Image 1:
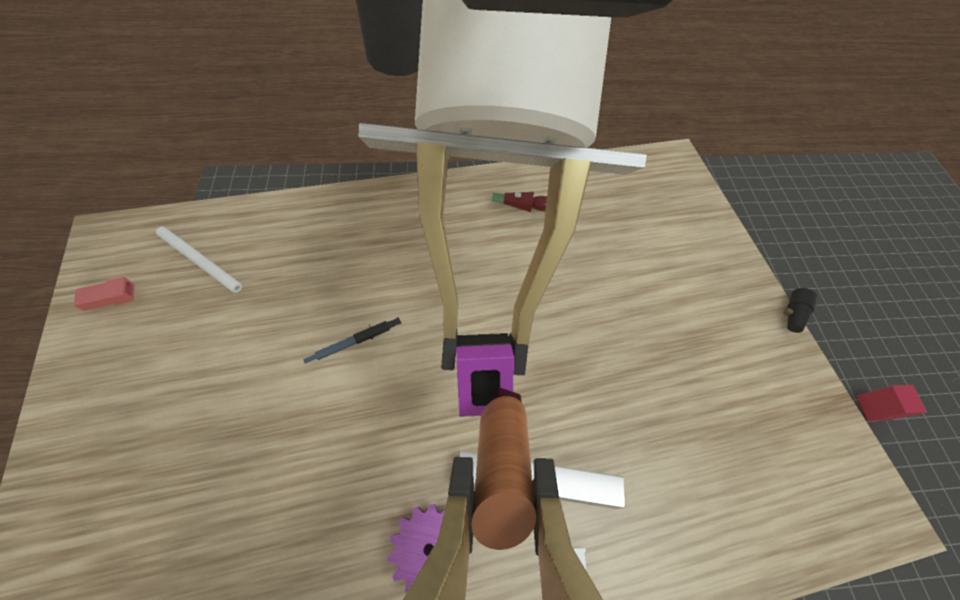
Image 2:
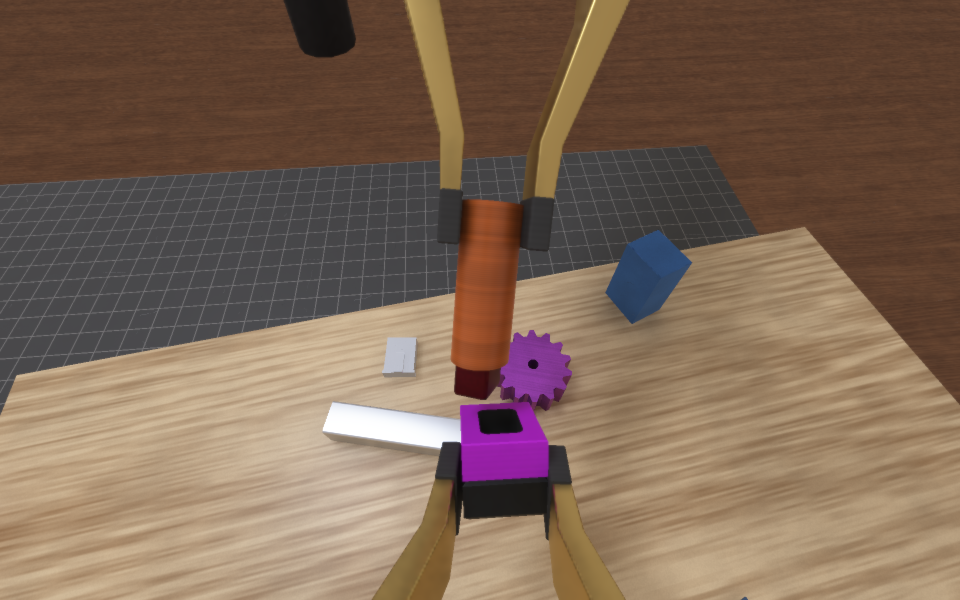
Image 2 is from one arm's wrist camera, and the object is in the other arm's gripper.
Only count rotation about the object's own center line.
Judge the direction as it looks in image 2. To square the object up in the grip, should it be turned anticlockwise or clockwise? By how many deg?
Anticlockwise, 21 degrees
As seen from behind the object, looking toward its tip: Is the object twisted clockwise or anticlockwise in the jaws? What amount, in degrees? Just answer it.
Clockwise, 21 degrees
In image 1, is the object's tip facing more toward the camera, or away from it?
Away
